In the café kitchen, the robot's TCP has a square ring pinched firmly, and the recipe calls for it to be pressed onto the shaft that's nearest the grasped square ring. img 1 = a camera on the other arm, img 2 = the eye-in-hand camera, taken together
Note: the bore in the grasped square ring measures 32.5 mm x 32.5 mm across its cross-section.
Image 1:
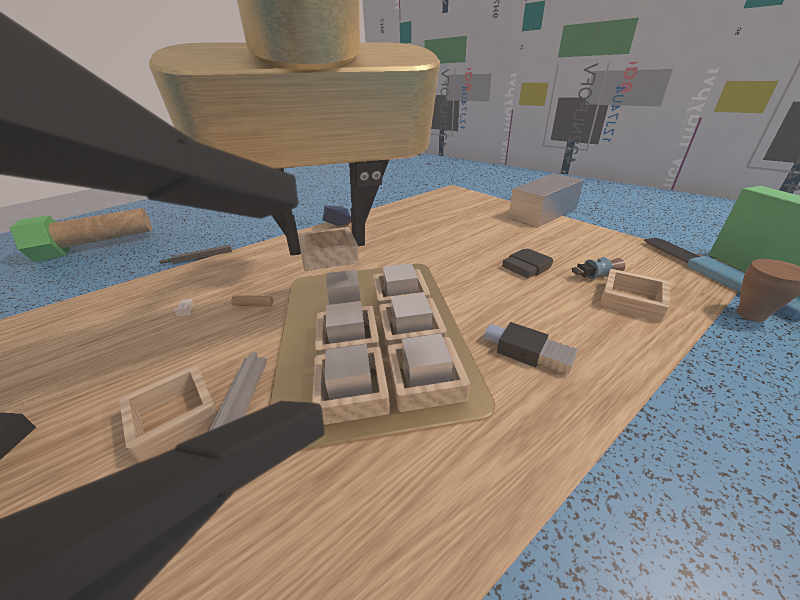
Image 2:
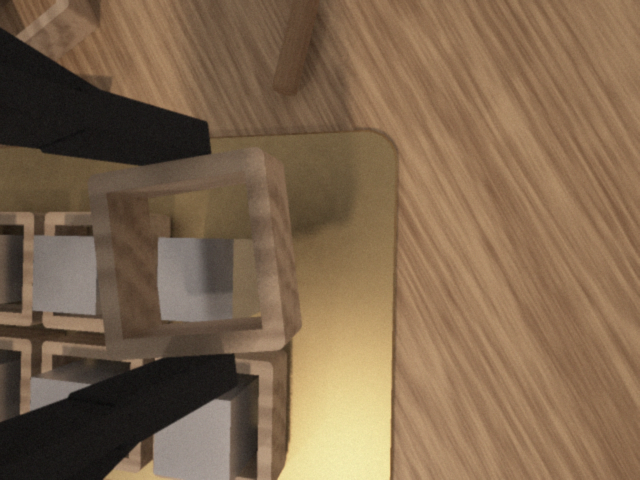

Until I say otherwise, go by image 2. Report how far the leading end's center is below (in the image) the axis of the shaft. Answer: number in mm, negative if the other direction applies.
-6.2

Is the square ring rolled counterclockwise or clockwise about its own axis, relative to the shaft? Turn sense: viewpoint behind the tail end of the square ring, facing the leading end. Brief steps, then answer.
Across its leading end, its midline runs from (203, 171) to (222, 337)
Matched to the shaft, that would run from (213, 170) to (212, 337)
So it's rolled about 8° counterclockwise
Answer: Counterclockwise

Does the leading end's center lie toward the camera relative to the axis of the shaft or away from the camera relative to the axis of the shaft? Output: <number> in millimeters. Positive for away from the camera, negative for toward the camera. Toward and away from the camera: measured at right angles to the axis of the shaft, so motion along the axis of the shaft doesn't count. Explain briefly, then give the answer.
Image 2: leading end at (213, 254), shaft at (194, 280)
Image 1: leading end at (329, 255), shaft at (342, 278)
Let g be the gap along the axis, d the offset away from image 2's camera, and s the offset downward in image 2
s ≈ -6.2 mm
In image 2 it looks -5.3 mm out along the axis: 0.52 g + 0.85 d + 0.04 s = -5.3
In image 1 it looks 19.5 mm out along the axis: 0.86 g - 0.5 d + 0.05 s = 19.5
Solving: g = 14.4 mm, d = -14.8 mm
Answer: -14.8

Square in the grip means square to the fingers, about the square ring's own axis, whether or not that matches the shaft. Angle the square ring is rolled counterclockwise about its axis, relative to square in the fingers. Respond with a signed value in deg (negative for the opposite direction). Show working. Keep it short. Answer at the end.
Across its leading end, its midline runs from (203, 171) to (222, 337)
Square in the fingers, that would run from (203, 171) to (222, 337)
So it's rolled about 0°
Answer: 0

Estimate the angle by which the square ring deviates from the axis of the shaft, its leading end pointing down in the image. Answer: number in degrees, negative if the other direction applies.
-2

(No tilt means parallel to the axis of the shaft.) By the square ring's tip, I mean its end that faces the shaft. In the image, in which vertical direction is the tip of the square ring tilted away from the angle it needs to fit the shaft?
Up
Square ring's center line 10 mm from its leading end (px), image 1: (327, 244)
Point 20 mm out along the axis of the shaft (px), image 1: (338, 256)
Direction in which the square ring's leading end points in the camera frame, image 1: [0.02, 0.85, 0.52]
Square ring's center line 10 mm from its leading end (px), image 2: (192, 257)
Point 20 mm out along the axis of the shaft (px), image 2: (149, 287)
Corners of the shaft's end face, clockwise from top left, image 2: (158, 237), (233, 238), (232, 324), (156, 319)
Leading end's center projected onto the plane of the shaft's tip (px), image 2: (238, 253)
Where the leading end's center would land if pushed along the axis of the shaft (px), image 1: (331, 271)

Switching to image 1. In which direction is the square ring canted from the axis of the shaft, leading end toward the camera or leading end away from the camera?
Toward

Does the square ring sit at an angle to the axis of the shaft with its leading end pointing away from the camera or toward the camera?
Toward

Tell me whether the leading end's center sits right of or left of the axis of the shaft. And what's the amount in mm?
7.3 mm left

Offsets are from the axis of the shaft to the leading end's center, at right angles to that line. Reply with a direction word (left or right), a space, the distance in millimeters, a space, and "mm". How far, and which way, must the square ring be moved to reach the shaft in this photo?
right 7.3 mm
